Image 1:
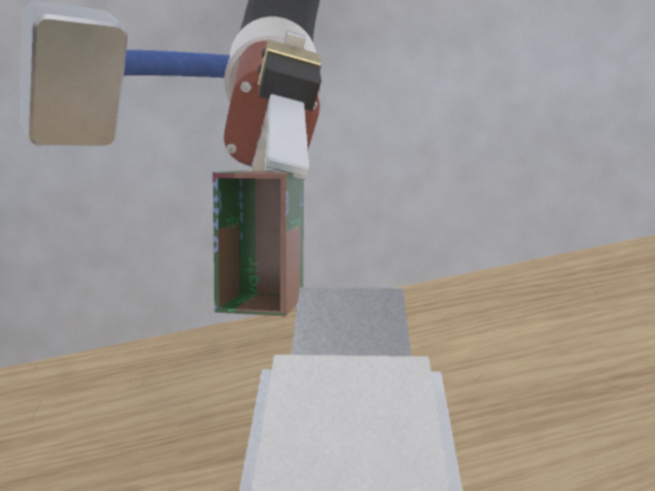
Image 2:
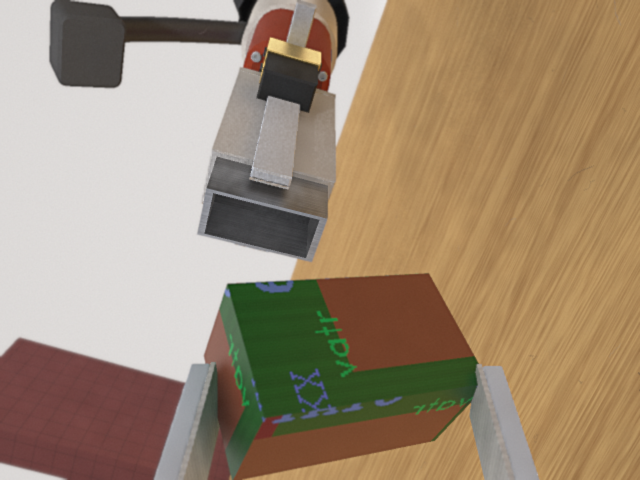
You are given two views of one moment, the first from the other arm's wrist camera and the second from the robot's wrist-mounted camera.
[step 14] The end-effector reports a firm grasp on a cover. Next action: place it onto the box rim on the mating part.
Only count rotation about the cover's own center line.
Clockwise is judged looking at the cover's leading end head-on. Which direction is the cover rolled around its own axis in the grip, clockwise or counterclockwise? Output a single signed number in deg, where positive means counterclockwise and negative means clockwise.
21
